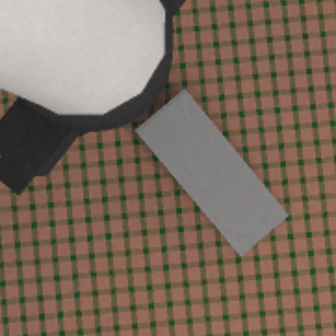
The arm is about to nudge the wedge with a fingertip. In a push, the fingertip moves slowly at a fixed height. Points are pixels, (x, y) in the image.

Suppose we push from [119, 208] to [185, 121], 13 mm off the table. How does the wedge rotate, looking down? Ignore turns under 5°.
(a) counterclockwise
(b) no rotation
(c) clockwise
c
